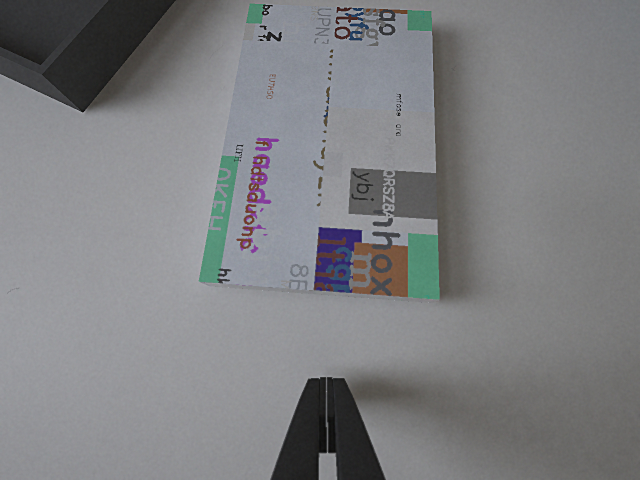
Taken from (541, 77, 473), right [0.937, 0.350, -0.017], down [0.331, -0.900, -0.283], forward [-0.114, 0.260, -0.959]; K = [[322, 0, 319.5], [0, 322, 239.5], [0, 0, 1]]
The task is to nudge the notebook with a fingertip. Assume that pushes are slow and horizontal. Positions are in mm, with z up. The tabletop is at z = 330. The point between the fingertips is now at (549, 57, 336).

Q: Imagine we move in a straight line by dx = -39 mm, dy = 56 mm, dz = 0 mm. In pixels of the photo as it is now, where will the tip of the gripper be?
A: (287, 230)

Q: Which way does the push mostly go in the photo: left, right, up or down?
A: up

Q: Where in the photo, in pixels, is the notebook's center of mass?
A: (329, 137)

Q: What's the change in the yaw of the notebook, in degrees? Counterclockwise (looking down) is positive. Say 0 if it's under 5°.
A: -7
